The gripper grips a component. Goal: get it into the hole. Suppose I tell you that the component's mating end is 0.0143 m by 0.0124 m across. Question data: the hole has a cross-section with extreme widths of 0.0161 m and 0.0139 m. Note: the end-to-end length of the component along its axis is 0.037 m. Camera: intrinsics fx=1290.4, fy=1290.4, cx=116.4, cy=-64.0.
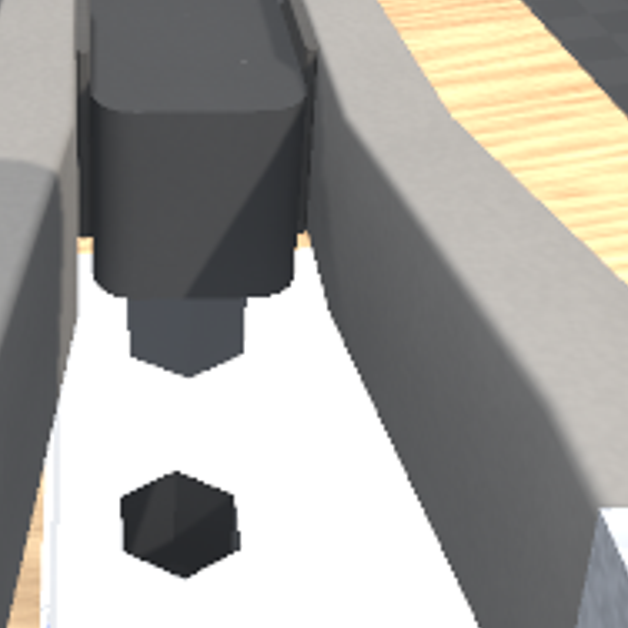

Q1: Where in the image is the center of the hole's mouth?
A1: [179, 522]

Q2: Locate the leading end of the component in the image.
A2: [184, 335]

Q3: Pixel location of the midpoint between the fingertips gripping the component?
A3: [184, 70]

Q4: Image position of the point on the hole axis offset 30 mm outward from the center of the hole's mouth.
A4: [184, 320]

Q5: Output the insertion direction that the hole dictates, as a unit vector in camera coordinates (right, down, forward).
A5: [0.00, 0.92, 0.40]

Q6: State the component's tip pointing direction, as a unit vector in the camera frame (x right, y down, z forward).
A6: [0.00, 0.92, 0.40]

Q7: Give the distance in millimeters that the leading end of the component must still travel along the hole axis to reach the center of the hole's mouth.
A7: 27.9 mm

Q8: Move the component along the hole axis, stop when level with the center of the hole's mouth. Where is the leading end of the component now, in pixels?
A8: [179, 522]

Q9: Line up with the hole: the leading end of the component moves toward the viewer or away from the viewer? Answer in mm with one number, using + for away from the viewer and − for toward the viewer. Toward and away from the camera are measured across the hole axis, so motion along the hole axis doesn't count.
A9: 0.0

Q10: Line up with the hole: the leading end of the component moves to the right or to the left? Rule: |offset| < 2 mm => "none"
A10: none

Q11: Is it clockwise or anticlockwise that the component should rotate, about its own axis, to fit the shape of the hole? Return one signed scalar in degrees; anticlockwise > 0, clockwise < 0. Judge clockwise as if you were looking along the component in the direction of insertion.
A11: 0.0
